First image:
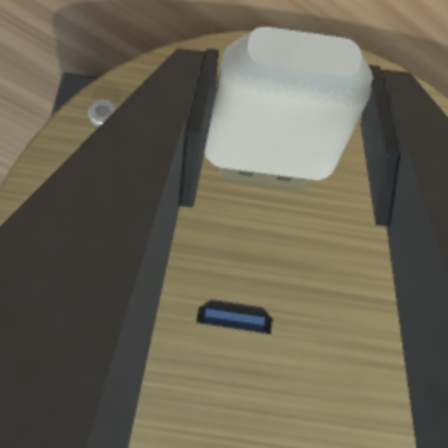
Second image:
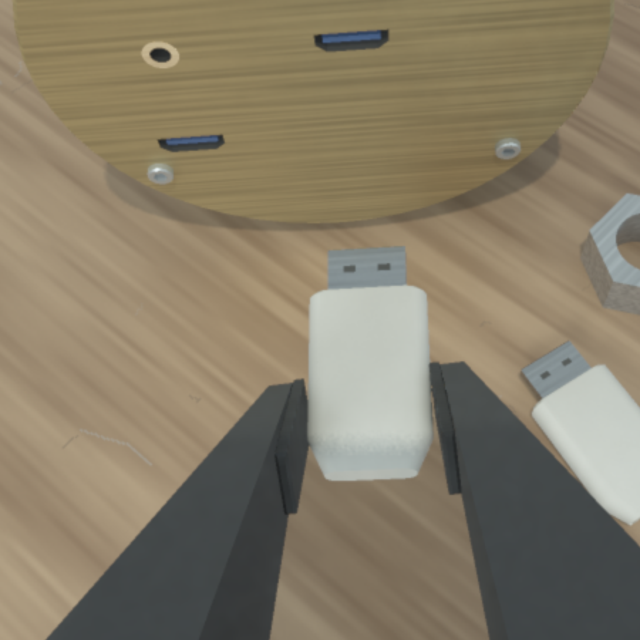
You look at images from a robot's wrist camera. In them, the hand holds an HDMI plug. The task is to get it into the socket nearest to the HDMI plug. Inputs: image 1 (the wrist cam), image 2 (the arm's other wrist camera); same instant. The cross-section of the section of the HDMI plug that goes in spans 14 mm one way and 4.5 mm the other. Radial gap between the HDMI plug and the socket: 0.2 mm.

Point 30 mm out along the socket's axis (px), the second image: (360,167)
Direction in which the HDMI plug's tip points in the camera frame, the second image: [-0.02, -0.89, 0.45]
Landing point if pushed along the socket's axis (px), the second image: (356,85)
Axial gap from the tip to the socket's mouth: 40 mm
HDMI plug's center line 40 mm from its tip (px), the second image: (370,466)

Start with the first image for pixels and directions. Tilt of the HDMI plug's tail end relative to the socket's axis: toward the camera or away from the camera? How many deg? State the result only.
Away, 1.4°
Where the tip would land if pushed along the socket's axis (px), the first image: (244,250)
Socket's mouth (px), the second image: (351,41)
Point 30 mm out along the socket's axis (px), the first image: (247,267)

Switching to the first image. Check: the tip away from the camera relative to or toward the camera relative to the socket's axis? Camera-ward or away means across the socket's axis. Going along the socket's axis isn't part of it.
Away

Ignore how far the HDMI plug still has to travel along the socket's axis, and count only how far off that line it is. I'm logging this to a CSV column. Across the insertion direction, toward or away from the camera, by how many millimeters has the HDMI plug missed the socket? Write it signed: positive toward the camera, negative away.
-13
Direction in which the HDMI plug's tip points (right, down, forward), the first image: [-0.17, 0.55, 0.82]
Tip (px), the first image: (262,173)

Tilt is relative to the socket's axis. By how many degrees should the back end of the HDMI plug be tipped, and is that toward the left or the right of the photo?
2.5°, toward the left.

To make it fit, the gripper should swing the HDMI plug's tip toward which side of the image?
Right
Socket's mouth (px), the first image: (235,315)
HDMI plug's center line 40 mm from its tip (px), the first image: (303,56)
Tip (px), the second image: (367,253)

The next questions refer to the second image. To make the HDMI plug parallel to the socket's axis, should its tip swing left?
Yes

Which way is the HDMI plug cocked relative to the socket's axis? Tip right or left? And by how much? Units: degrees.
Right, 2.6°
